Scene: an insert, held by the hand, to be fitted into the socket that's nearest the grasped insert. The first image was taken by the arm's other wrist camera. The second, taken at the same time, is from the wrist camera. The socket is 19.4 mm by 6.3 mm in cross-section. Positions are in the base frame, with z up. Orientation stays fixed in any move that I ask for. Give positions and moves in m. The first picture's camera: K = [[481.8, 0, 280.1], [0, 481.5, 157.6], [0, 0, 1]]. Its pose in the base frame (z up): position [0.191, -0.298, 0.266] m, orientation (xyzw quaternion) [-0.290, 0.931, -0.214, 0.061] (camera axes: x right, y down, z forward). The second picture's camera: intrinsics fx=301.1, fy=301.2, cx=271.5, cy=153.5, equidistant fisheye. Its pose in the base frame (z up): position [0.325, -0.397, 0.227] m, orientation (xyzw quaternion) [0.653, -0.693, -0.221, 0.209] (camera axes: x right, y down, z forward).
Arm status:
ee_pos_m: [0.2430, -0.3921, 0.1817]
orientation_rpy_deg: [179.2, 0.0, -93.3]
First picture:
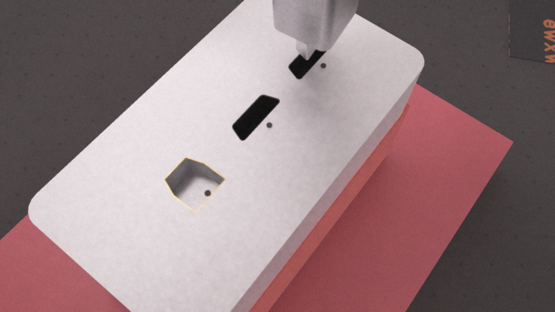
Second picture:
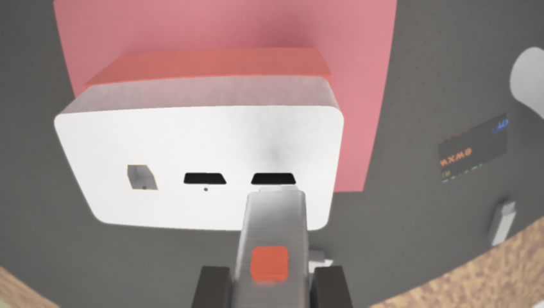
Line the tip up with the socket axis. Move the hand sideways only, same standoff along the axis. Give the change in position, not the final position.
[0.0000, 0.0022, 0.0000]
